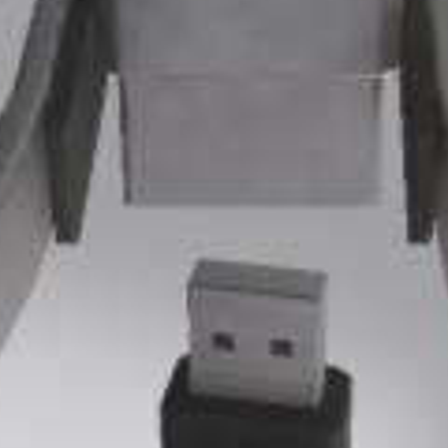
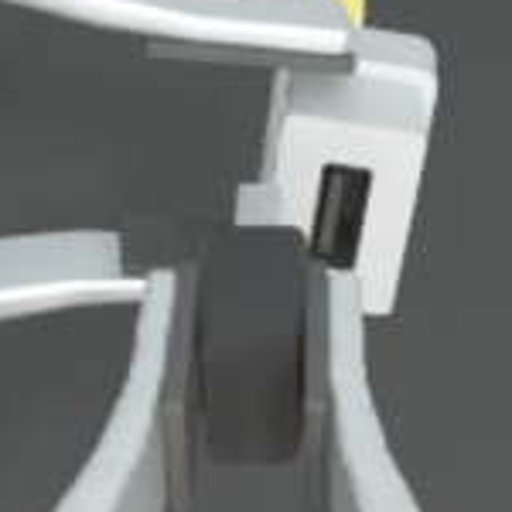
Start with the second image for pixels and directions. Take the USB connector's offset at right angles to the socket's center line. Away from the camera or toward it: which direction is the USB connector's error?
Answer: Toward the camera.

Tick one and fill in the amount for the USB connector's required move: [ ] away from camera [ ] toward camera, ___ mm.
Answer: Away from camera, 1.0 mm

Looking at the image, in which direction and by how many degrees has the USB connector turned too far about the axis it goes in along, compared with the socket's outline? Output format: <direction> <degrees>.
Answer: counterclockwise 9

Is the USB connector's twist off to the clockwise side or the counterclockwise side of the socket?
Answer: counterclockwise

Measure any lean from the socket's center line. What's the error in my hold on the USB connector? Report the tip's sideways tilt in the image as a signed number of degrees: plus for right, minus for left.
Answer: -2°

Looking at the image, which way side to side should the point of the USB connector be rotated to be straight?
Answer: Right

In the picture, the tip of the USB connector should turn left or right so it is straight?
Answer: right

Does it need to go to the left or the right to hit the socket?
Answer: right

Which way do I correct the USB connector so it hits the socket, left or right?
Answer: right
